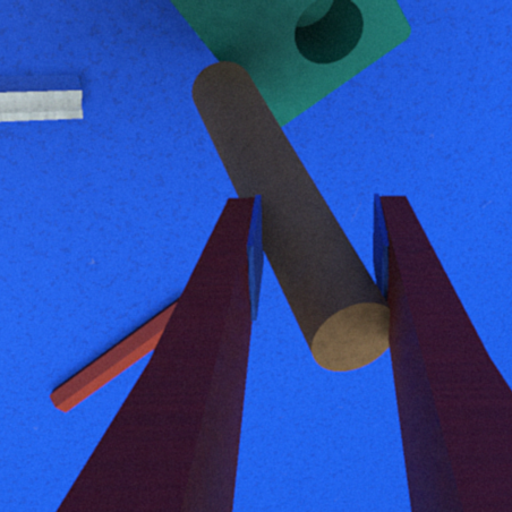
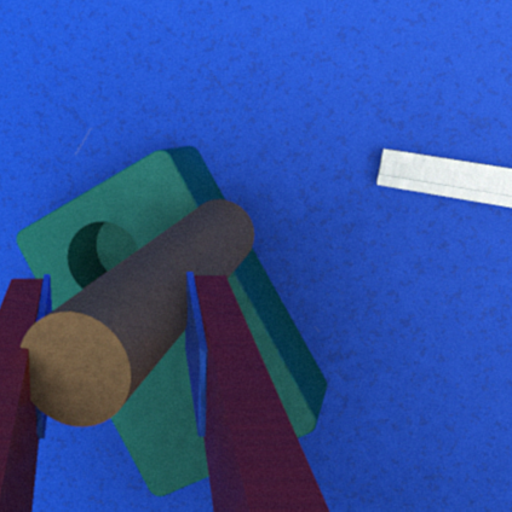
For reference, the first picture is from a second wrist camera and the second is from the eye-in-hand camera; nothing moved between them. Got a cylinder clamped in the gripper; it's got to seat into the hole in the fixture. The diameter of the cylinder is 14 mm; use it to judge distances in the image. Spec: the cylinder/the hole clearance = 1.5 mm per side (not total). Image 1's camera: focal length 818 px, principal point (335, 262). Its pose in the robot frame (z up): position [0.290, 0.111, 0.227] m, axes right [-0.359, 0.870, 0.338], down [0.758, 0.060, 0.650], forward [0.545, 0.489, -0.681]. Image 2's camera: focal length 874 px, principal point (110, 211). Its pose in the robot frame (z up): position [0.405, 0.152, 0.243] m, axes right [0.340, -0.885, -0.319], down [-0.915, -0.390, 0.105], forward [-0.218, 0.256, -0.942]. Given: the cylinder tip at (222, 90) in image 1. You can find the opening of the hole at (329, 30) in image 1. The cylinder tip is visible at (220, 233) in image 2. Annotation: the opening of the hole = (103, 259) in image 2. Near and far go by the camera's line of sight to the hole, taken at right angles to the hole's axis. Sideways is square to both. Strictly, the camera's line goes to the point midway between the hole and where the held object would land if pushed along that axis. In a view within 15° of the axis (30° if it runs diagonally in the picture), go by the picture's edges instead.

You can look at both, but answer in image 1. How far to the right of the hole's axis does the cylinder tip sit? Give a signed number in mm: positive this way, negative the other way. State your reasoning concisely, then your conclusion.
Leading end at (222, 90), hole at (329, 30)
Gap along the axis ≈ 5.2 mm
Pushed straight in, it lands at (216, 78)
Its miss has a component of 121.2 px left
Scale that way ≈ 4.34 px/mm
Offset = 121.2 / 4.34 = 27.9 mm
Answer: -27.9
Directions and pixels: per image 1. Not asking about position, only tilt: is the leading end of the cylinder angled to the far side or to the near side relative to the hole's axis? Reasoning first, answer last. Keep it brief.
Leading end at (222, 90)
50 mm back along its center line: (289, 214)
If it were straight, that would be at (288, 228)
The difference has a component of 11.2 px to the near side
At about 4.04 px/mm, that's 11.2 / 4.04 = 2.8 mm
Its rear end leans asin(2.8 / 50) = 3° that way, so its leading end points to the far side
Answer: Far side
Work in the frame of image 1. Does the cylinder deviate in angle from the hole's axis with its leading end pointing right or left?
Left
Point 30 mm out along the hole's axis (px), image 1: (377, 97)
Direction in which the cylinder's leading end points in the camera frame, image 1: [-0.34, -0.60, 0.72]
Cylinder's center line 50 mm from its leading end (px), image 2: (153, 295)
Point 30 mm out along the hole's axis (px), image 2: (51, 284)
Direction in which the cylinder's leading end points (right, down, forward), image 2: [0.32, -0.17, 0.93]
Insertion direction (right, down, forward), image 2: [0.32, -0.11, 0.94]
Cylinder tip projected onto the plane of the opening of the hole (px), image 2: (225, 229)
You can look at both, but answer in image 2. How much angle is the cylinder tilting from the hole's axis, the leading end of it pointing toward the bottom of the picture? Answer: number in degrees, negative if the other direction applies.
-3
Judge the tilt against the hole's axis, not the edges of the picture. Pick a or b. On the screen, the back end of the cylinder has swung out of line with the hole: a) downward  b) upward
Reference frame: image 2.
a
